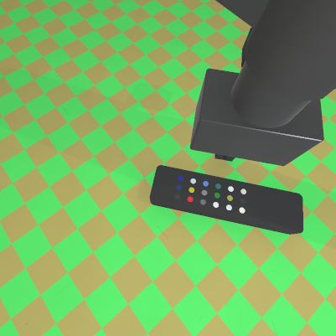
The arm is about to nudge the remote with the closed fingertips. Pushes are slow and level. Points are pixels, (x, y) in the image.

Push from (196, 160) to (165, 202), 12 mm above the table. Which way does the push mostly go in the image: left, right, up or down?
down

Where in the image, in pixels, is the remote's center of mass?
(224, 199)

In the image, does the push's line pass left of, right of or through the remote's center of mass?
Left of it

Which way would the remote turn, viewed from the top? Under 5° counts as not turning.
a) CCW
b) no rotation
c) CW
a
